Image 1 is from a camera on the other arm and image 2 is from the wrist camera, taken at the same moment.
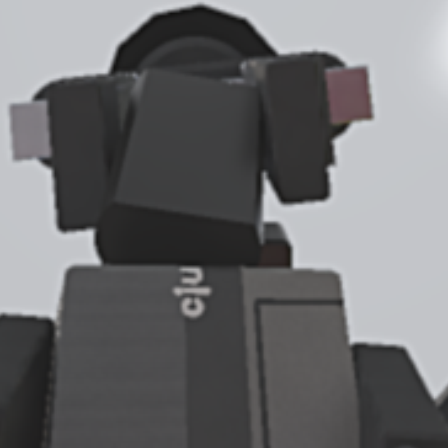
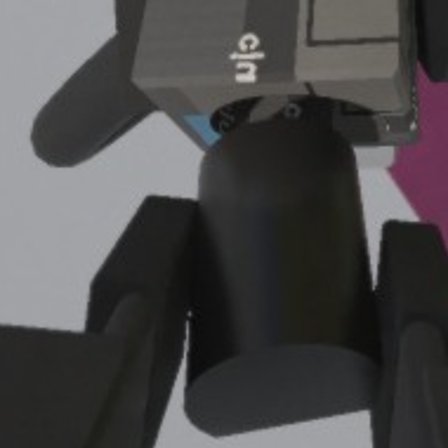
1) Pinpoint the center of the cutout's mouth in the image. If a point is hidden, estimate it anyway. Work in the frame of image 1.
(199, 293)
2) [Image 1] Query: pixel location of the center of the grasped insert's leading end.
(177, 246)
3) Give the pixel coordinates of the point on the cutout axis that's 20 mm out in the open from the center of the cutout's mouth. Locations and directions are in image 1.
(196, 176)
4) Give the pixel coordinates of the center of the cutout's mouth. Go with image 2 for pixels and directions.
(299, 127)
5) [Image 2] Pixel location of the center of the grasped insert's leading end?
(278, 170)
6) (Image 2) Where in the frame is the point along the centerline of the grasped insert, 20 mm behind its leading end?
(282, 290)
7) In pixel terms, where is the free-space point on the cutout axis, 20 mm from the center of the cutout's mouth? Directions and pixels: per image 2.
(291, 260)
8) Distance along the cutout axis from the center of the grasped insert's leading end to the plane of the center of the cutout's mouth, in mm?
6 mm
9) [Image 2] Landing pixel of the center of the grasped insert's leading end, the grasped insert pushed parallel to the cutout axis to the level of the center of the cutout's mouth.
(281, 137)
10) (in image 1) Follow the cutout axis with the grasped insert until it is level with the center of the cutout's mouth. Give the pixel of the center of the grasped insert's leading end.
(178, 283)
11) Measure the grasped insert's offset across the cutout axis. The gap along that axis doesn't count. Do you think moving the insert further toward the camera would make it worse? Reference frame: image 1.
Yes
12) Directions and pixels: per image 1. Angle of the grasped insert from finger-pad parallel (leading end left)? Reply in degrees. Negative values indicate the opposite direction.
8.6
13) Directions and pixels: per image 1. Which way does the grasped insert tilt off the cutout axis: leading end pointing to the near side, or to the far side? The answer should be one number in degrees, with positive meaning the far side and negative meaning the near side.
-20.7
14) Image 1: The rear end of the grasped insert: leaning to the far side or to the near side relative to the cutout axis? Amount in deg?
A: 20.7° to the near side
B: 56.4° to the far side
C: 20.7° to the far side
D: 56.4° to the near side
C
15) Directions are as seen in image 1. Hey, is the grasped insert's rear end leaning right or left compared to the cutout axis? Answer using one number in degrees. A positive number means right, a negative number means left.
6.9
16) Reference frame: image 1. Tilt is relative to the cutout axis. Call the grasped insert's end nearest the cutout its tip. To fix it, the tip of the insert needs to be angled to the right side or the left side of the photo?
It needs to be angled to the right side.
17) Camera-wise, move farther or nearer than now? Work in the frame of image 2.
Nearer
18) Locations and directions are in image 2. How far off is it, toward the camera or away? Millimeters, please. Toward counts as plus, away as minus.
-6 mm
